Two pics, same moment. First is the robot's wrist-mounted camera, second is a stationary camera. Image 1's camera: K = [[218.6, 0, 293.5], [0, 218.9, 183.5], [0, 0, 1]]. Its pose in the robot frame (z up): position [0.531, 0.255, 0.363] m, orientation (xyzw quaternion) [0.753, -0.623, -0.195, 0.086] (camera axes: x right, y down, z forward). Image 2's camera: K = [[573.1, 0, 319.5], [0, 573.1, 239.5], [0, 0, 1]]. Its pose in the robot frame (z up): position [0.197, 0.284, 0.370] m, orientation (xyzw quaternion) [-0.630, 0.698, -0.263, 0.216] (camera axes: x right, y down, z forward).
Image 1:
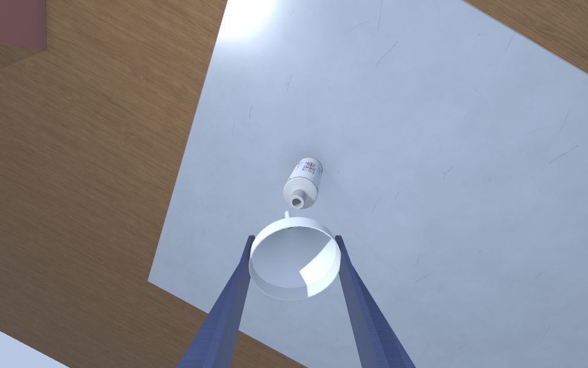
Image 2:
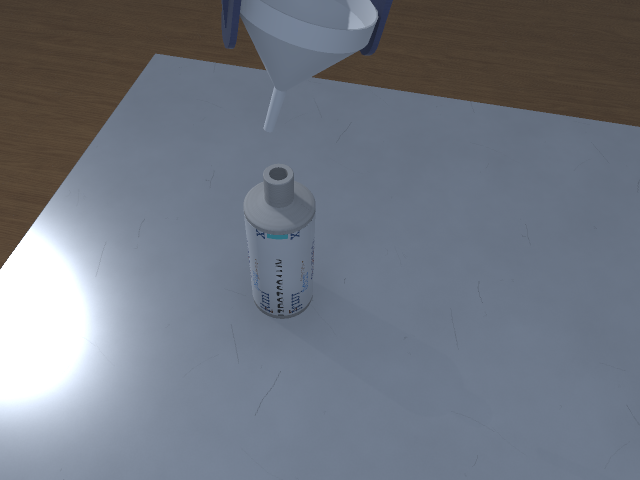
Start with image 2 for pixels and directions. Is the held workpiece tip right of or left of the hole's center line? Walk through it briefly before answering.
Tip at [268, 129], hole at [278, 173]
Gap along the axis ≈ 28.5 mm
Pushed straight in, it lands at [270, 171]
Its miss has a component of 7.9 px left
Scale that way ≈ 1.88 px/mm
Offset = 7.9 / 1.88 = 4.2 mm
So: left

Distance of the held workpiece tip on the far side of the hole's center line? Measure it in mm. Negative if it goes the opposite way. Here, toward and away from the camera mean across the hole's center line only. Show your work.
Image 2: tip at [268, 129], hole at [278, 173]
Image 1: tip at [287, 213], hole at [296, 202]
Let g be the gap along the axis, d the offset away from image 2's camera, and s the offset to the right in image 2
s ≈ -4.2 mm
In image 2 it looks 22.0 mm out along the axis: 0.72 g + 0.69 d + 0.01 s = 22.0
In image 1 it looks 12.4 mm out along the axis: 0.48 g - 0.87 d - 0.12 s = 12.4
Solving: g = 28.6 mm, d = 2.1 mm
So: 2.1

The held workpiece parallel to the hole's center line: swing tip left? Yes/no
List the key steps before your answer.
Tip at [268, 129]
50 mm back along its center line: [296, 36]
If it were straight, that would be at [263, 37]
The difference has a component of 32.5 px right
At about 2.31 px/mm, that's 32.5 / 2.31 = 14.1 mm
Its back end leans asin(14.1 / 50) = 16° that way, so its tip points left
So: no

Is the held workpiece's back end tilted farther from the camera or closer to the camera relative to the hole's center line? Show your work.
If it were straight, the held workpiece would be seen about 51° from end-on
It's seen about 56° from end-on
Its back end leans 56 - 51 = 5° farther from the camera, so its tip points closer to the camera
So: farther
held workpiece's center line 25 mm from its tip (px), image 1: [289, 227]
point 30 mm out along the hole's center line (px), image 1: [291, 216]
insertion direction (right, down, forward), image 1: [0.19, -0.37, 0.91]
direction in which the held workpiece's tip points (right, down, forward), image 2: [-0.30, 0.68, 0.67]
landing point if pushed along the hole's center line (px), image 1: [293, 200]

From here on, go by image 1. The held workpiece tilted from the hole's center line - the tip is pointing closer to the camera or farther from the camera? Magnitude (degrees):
7 degrees farther

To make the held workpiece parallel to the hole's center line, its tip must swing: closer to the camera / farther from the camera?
closer

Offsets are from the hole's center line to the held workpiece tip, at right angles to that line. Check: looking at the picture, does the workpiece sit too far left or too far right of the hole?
Too far left
